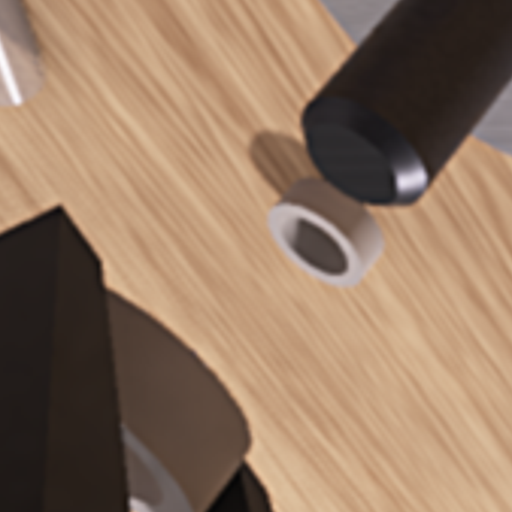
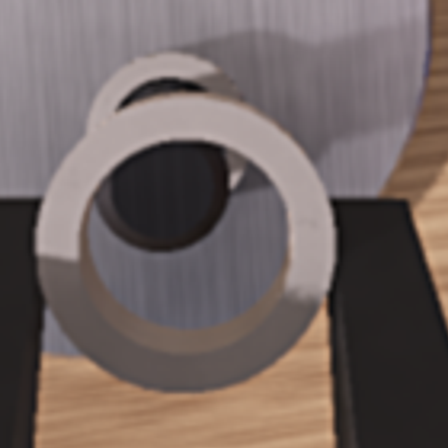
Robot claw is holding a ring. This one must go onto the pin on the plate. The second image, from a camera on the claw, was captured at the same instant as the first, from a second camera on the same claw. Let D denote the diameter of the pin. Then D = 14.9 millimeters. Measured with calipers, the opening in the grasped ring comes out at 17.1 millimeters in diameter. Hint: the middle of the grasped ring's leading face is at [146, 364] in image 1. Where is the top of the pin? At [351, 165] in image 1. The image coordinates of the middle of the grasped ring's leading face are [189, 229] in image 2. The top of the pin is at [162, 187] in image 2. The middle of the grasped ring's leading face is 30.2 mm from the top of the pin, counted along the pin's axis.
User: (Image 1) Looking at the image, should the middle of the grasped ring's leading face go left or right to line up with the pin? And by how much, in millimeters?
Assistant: right, 2.8 mm
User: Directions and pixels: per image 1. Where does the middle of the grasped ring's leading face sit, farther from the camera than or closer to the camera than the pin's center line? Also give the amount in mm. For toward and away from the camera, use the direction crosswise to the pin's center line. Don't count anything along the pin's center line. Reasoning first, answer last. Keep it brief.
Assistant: Leading end at [146, 364], pin at [351, 165]
Gap along the axis ≈ 30.2 mm
Pushed straight on, it lands at [333, 143]
Its miss has a component of 6.0 px closer to the camera
Scale that way ≈ 5.22 px/mm
Offset = 6.0 / 5.22 = 1.1 mm
So: closer, 1.1 mm
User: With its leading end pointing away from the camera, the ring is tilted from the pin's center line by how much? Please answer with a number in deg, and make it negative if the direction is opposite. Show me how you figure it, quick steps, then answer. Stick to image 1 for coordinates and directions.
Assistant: If it were straight, the ring would be seen about 71° from end-on
It's seen about 73° from end-on
Its back end leans 73 - 71 = 2° farther from the camera, so its leading end points closer to the camera
So: -2
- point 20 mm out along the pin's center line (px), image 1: [234, 307]
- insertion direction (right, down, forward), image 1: [0.60, -0.65, 0.46]
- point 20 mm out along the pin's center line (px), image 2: [157, 218]
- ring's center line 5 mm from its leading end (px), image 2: [187, 238]
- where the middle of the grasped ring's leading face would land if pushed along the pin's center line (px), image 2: [189, 181]
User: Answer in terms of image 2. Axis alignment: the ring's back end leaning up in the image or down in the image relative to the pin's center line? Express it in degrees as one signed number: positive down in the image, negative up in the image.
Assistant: -1
